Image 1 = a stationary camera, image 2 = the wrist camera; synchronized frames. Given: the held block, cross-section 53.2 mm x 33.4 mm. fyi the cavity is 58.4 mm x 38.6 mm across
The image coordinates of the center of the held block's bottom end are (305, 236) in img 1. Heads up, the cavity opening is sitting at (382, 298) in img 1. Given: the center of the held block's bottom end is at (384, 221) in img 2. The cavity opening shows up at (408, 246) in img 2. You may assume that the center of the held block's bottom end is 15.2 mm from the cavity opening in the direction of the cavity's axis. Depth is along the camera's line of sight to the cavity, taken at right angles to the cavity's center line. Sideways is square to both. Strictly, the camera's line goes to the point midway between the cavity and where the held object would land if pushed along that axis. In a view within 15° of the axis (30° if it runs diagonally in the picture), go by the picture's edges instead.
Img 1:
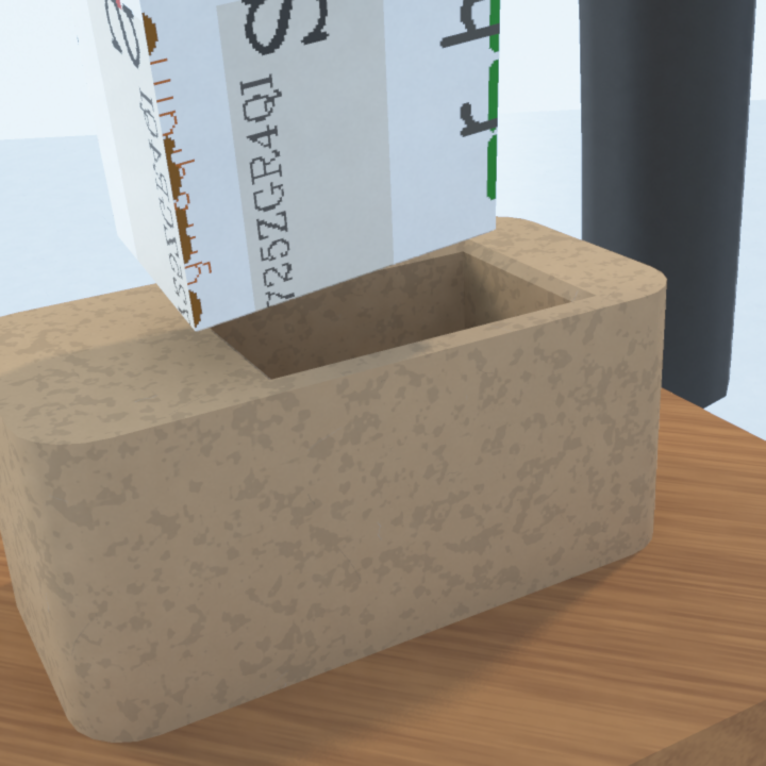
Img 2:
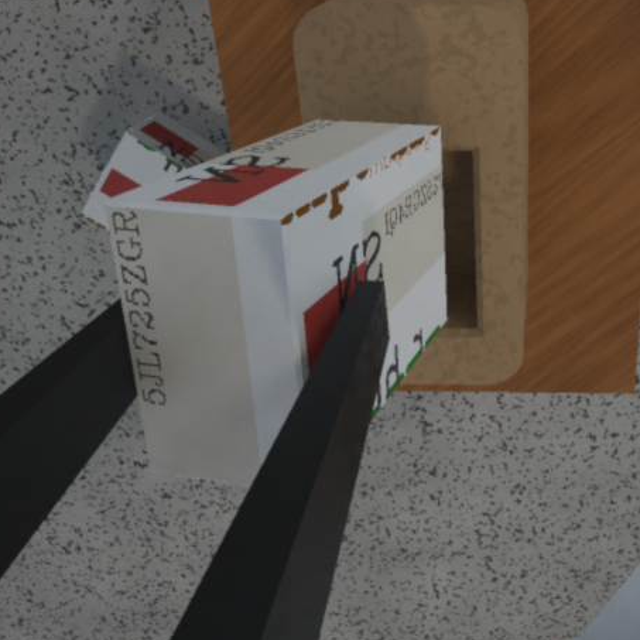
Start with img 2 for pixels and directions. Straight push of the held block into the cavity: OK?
Not yet. Tilt the held block's back end 13° right, pivoting on its leading end. Shift the held block 8.7 mm right and 12.7 mm away from the camera. Then slide it straight in.
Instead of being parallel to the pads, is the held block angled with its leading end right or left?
Right
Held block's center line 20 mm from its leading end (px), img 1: (294, 123)
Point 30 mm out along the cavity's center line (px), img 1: (373, 130)
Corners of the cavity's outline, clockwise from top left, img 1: (190, 302), (462, 242), (580, 294), (276, 372)
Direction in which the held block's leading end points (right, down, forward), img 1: [0.04, 0.79, 0.61]
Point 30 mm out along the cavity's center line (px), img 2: (387, 300)
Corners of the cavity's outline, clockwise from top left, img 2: (332, 151), (472, 152), (477, 332), (351, 330)
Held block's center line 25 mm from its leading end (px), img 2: (340, 255)
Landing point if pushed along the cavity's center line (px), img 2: (395, 198)
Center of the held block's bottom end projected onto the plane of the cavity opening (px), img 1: (312, 321)
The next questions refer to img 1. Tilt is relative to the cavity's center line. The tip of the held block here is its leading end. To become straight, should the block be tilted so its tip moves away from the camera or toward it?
It should be tilted so its tip moves toward the camera.
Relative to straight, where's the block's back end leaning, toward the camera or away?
It's leaning toward the camera.
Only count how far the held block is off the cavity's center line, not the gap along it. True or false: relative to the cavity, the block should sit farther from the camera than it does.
True
